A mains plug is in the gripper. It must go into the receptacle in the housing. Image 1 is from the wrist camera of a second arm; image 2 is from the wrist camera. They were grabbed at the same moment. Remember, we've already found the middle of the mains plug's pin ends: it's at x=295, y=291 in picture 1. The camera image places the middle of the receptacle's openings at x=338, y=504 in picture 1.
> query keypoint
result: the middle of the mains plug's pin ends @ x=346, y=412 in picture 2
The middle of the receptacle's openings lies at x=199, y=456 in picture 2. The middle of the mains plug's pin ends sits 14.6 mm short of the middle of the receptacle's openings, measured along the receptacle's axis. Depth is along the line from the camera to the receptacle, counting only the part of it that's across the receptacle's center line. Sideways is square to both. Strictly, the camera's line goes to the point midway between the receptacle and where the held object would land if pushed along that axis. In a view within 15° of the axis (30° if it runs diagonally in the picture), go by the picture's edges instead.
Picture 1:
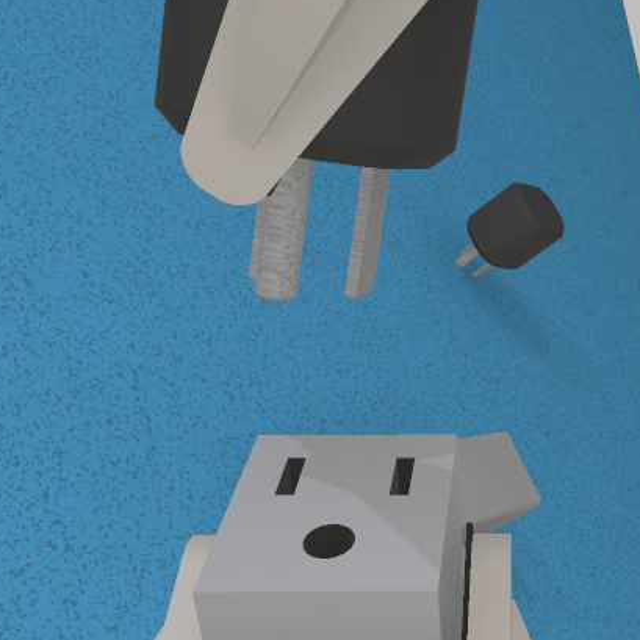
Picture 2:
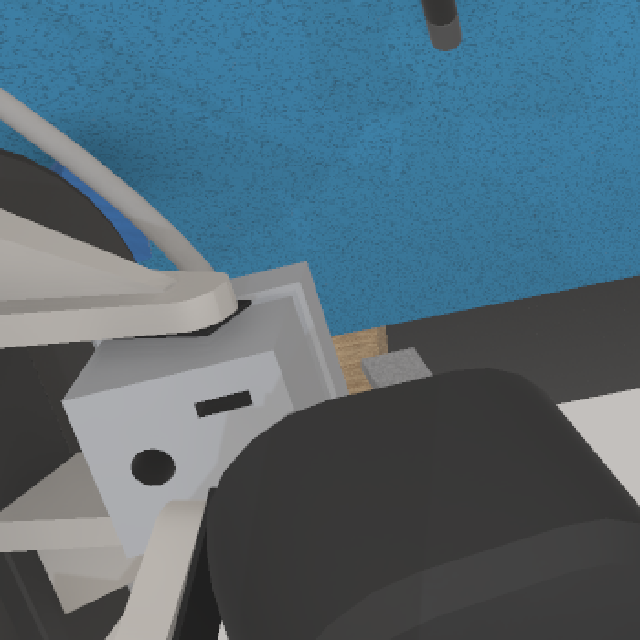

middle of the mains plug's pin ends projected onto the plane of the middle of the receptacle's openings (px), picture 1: x=307, y=392
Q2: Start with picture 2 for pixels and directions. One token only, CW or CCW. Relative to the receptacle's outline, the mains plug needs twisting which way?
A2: CCW
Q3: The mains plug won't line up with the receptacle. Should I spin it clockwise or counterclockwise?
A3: Spin it 12° counterclockwise.
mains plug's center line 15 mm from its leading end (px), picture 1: x=310, y=170
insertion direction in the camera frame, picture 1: [-0.01, 0.89, 0.47]
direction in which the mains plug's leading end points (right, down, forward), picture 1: [-0.17, 0.97, 0.16]
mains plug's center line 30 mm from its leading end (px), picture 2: x=430, y=565
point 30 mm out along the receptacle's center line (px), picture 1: x=309, y=257
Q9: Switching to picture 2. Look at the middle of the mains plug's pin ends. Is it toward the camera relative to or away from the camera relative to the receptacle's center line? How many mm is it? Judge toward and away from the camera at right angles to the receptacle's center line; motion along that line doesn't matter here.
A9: toward, 18.4 mm
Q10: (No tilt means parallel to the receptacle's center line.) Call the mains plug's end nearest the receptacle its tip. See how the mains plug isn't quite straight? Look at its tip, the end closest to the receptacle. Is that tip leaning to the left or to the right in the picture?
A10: Left
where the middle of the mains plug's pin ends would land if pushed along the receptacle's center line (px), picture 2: x=356, y=359
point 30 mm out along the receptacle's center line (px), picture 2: x=142, y=597
